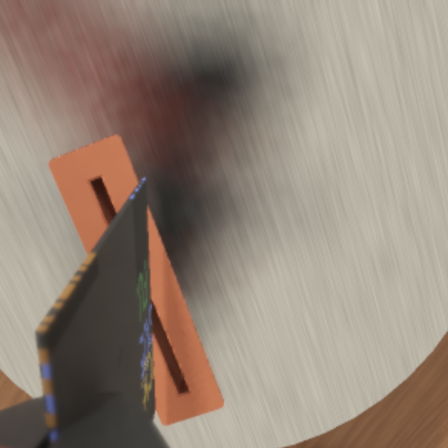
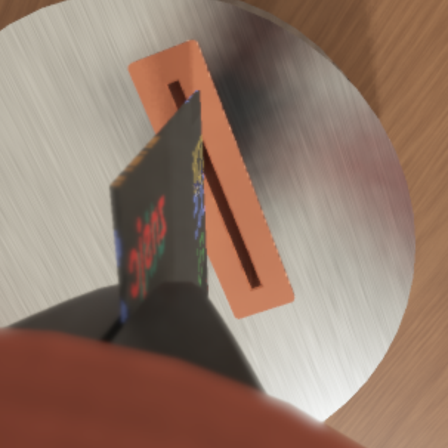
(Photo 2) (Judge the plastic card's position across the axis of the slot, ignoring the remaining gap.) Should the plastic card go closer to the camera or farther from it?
Closer

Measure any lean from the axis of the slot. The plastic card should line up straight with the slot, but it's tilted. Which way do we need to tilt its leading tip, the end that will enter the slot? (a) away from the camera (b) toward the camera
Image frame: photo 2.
b

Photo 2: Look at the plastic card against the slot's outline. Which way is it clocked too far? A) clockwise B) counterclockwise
A

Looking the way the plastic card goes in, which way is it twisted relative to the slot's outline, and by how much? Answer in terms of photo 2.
Clockwise, 20°

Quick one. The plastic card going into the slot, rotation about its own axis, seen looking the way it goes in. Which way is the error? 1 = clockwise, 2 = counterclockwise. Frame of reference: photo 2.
1

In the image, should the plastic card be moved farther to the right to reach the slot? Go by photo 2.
Yes
